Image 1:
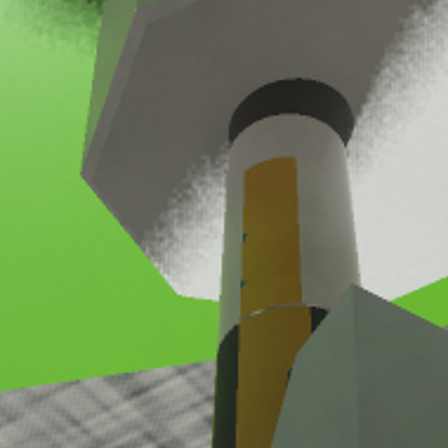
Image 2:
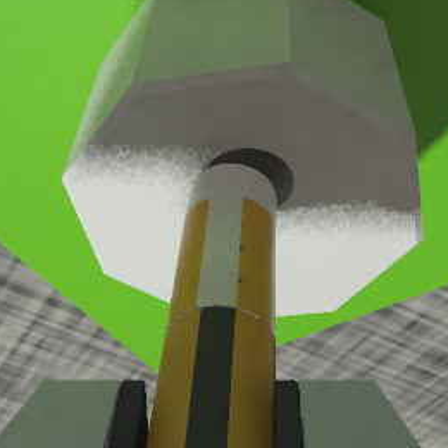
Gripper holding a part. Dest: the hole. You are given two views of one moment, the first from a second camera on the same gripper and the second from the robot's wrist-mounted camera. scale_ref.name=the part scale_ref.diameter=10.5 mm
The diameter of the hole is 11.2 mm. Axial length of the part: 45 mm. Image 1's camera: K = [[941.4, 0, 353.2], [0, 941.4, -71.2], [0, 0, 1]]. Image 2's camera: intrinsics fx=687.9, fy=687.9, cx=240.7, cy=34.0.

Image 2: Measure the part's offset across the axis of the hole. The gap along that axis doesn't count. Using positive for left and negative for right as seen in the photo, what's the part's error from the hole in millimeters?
+1.8 mm
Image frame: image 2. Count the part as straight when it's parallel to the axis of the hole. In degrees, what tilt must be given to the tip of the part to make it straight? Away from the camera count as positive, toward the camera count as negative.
-5°
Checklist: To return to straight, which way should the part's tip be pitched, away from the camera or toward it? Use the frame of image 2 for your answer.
The tip should be pitched 5° toward the camera.
